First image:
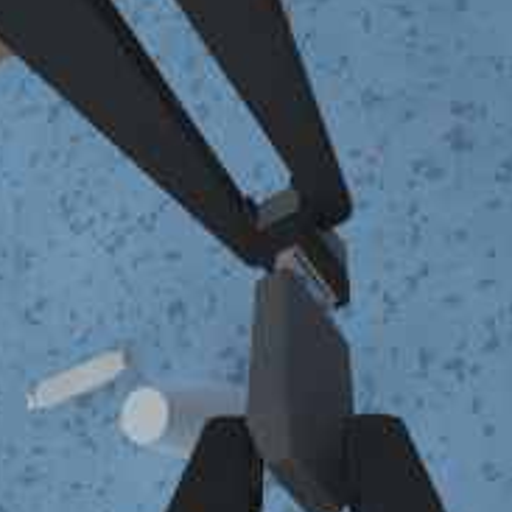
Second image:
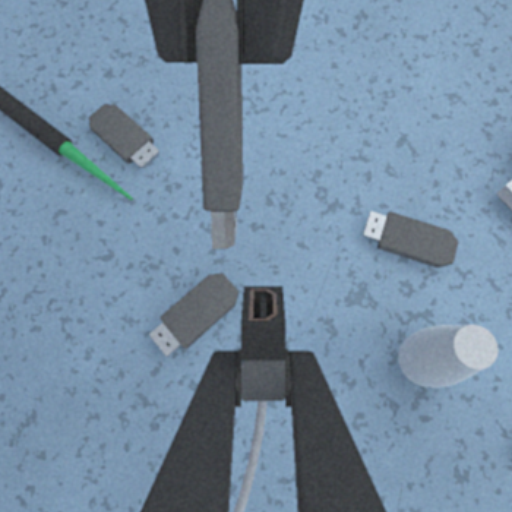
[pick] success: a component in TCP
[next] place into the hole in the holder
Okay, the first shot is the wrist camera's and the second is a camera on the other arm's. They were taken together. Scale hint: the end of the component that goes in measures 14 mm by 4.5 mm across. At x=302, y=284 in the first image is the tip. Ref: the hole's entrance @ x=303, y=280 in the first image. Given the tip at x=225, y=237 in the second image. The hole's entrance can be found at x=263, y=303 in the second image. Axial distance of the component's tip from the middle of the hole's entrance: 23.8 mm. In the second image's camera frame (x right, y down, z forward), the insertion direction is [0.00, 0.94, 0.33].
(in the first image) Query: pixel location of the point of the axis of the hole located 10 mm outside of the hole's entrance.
x=303, y=309
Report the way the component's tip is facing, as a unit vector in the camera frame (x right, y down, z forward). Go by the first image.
[0.00, -0.49, 0.87]
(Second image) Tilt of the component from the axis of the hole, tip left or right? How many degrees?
0 degrees
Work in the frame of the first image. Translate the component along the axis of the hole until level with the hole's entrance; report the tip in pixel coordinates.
x=302, y=215
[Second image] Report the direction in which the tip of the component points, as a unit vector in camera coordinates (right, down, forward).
[0.00, 0.94, 0.33]
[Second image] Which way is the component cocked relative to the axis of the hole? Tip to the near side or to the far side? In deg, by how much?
0 degrees
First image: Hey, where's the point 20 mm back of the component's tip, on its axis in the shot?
x=303, y=356
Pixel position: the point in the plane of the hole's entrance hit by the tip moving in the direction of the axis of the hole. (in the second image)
x=228, y=332
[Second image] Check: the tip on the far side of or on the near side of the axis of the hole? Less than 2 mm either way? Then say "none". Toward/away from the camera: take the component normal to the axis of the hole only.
near side
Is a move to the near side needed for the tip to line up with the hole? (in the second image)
no
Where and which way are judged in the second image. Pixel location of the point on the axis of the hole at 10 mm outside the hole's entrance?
x=263, y=268
